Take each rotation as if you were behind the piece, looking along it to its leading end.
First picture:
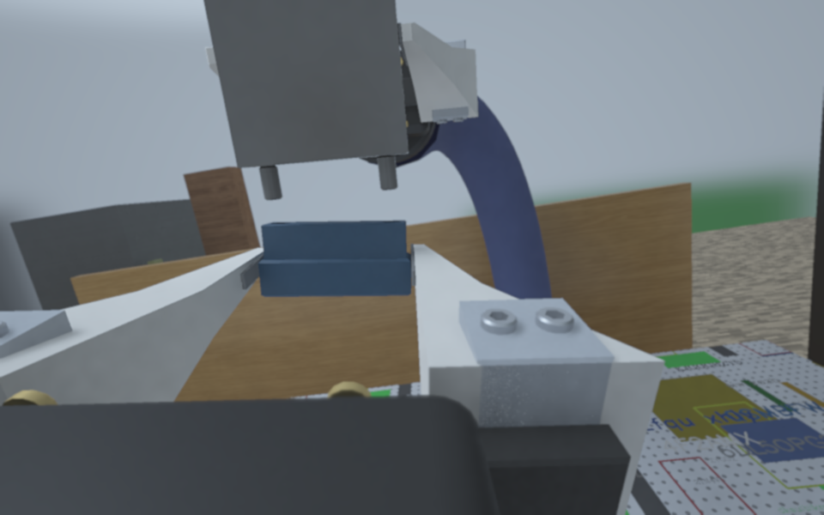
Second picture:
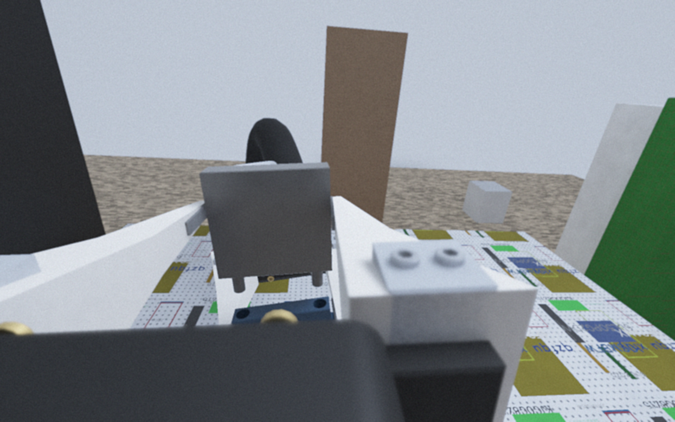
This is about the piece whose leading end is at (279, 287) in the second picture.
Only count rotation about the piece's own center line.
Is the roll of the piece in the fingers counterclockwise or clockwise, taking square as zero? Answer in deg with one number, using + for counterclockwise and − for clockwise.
4
